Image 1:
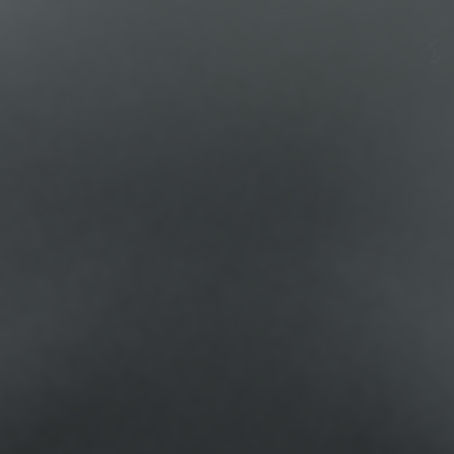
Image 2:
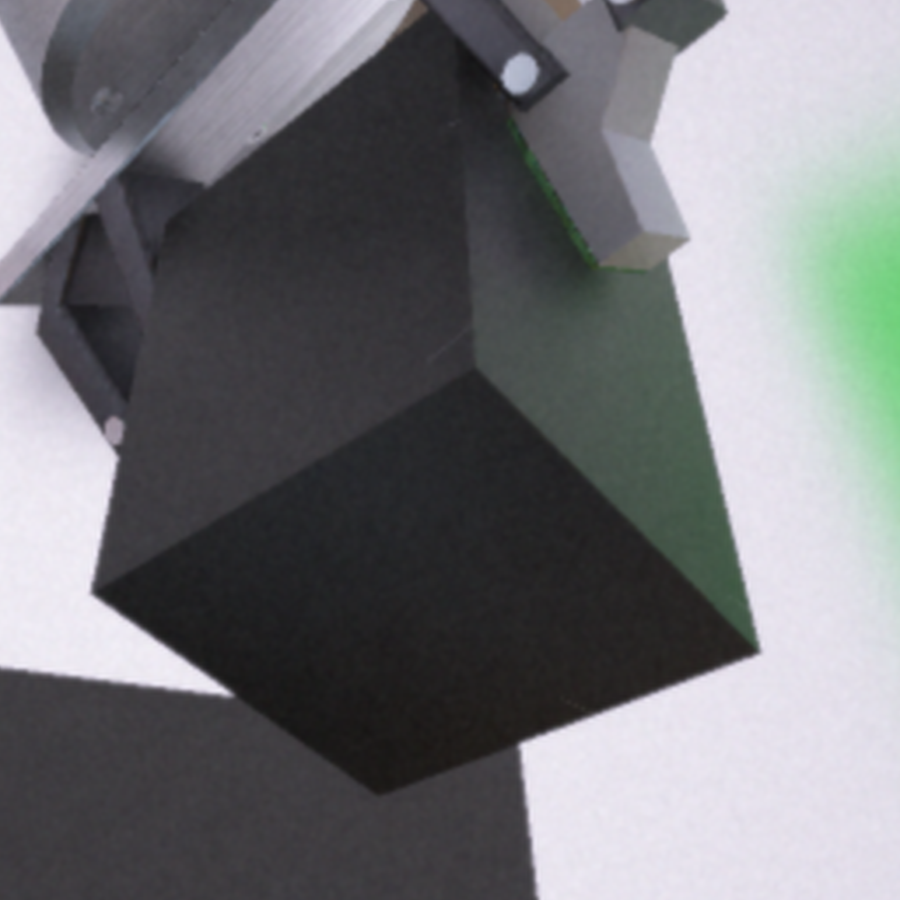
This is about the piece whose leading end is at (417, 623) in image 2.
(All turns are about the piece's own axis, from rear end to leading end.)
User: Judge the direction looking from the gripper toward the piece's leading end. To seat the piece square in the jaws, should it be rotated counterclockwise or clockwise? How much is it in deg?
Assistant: clockwise, 6°
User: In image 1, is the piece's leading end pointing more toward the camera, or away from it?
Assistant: away
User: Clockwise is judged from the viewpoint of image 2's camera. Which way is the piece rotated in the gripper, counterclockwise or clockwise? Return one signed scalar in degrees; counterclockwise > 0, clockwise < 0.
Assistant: -6
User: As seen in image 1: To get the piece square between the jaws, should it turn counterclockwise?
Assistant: no
